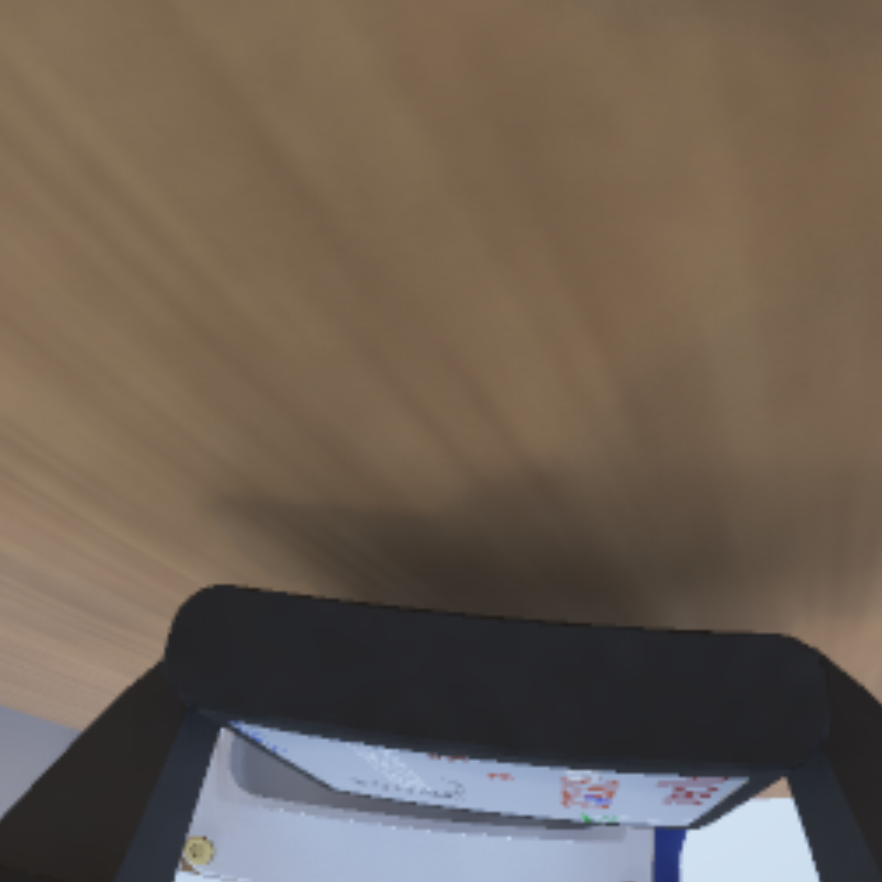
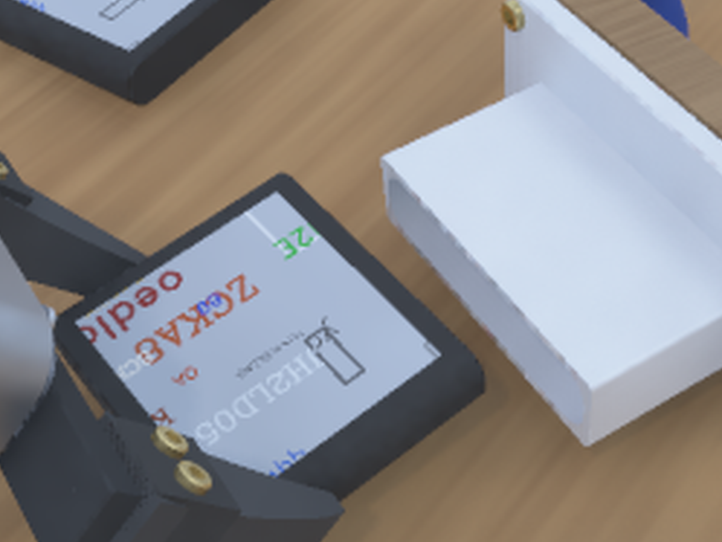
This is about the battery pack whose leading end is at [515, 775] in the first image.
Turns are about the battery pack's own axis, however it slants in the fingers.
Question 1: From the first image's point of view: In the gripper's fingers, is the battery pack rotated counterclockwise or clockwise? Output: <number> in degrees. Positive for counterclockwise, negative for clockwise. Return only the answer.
-7.6
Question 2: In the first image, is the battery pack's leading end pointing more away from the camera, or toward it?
away
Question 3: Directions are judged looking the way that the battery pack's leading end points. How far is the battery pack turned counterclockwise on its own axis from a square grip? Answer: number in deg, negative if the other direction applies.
-7.6
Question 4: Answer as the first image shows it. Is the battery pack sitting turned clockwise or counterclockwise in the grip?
clockwise
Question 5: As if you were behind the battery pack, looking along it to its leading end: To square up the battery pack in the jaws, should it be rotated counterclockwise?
yes
